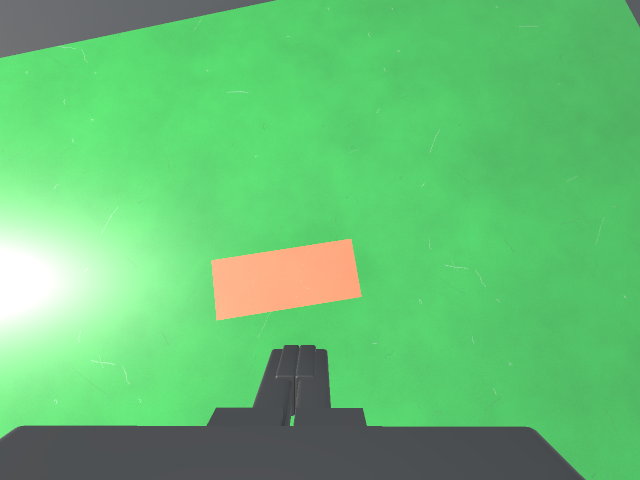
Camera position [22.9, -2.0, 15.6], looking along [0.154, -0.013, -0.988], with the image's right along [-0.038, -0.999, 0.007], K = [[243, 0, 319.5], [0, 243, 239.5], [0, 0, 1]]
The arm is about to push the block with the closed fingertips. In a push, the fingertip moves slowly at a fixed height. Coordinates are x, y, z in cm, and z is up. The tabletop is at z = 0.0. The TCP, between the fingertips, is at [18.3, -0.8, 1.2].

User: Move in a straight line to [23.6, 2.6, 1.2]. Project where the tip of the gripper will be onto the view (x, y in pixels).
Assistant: [239, 268]

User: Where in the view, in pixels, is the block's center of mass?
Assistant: [287, 278]

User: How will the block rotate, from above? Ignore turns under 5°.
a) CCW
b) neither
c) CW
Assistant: c

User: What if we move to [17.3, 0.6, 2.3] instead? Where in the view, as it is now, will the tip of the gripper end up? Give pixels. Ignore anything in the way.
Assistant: [269, 392]

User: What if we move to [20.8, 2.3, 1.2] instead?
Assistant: [244, 318]
